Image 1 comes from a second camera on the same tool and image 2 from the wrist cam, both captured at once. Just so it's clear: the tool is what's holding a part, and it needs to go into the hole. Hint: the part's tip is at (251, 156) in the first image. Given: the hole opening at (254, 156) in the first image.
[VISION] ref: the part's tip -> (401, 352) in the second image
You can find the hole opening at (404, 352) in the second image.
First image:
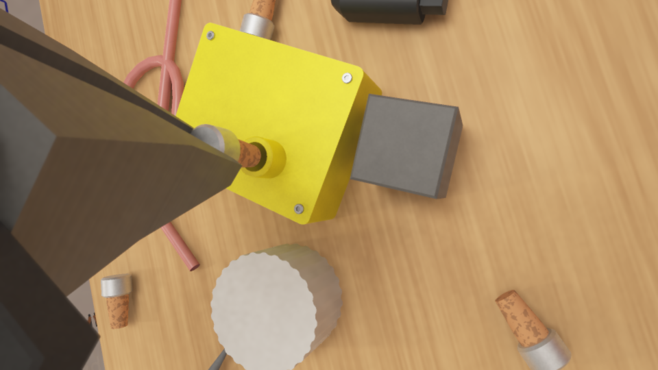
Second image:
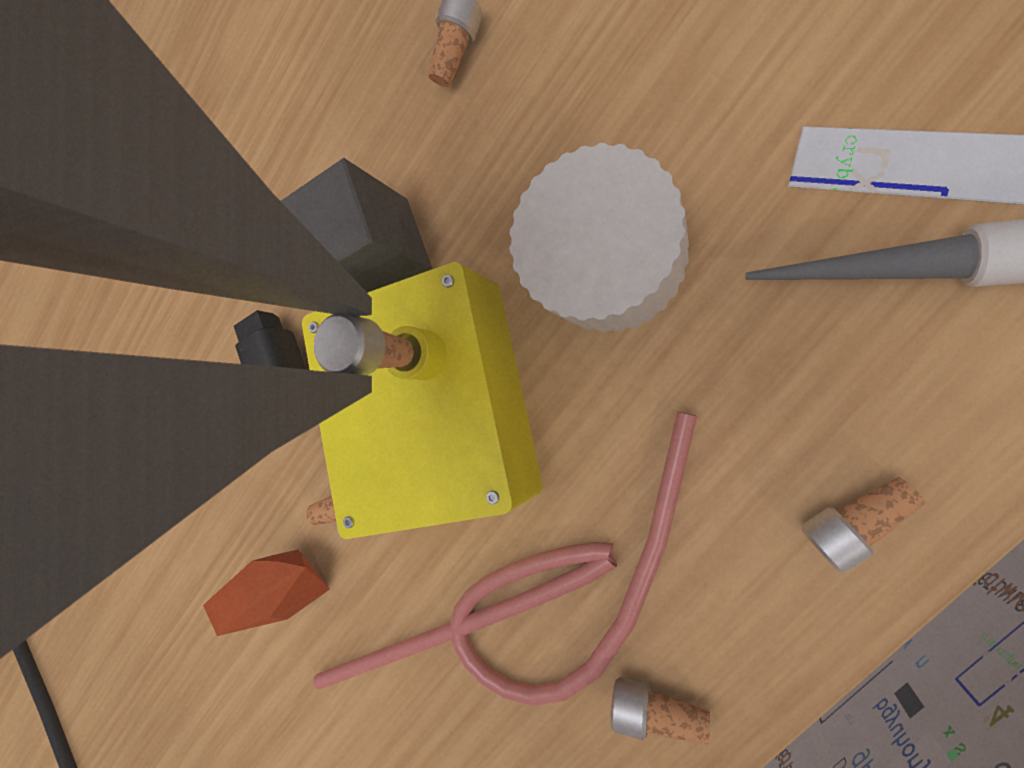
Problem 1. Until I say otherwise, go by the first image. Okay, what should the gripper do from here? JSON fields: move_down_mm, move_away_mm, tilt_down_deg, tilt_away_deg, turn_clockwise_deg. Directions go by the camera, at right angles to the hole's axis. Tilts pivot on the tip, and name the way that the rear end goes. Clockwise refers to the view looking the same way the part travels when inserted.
{"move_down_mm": 0.1, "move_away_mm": -0.2, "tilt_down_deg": 0, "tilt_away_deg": 0, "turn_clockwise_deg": 0}
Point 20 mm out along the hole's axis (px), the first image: (222, 151)
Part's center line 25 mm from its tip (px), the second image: (345, 345)
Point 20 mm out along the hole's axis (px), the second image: (362, 346)
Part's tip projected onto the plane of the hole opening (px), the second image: (404, 353)
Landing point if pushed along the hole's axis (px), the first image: (253, 156)
